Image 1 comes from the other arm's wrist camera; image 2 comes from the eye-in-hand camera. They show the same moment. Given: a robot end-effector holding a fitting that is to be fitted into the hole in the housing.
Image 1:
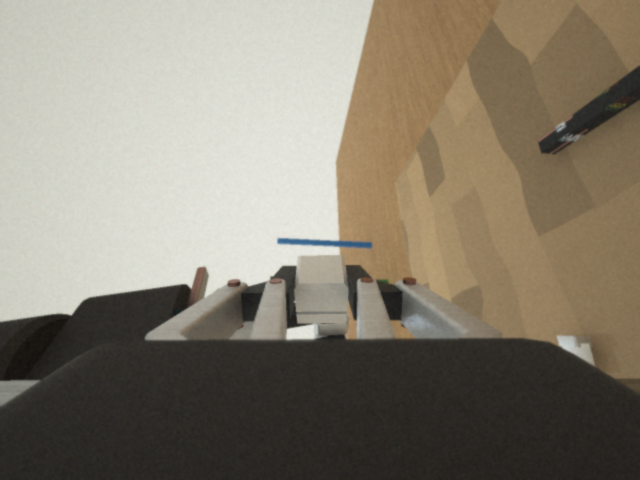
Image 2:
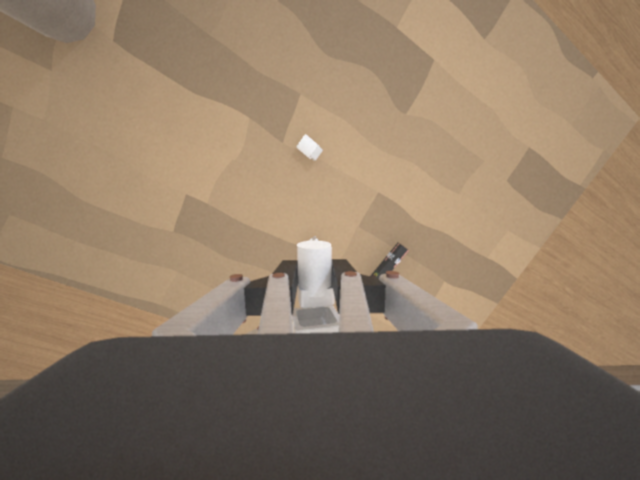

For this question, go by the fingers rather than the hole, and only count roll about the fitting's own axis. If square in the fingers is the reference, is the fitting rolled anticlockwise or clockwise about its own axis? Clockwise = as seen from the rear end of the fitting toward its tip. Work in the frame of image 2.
Anticlockwise
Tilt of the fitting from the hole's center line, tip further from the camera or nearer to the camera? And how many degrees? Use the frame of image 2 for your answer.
0 degrees
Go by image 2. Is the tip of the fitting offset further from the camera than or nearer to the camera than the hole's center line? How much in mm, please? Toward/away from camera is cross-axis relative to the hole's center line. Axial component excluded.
Further, 5.1 mm
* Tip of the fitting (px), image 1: (331, 310)
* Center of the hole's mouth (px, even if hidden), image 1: (321, 305)
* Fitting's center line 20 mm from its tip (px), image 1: (330, 334)
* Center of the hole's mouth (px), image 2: (315, 315)
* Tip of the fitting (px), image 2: (315, 300)
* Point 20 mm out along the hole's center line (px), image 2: (314, 275)
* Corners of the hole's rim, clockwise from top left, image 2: (295, 310), (328, 306), (338, 322), (300, 327)
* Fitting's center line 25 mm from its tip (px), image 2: (314, 250)
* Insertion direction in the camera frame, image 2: [0.02, 0.98, 0.20]
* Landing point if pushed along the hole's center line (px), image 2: (315, 311)
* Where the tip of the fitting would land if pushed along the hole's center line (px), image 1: (331, 303)
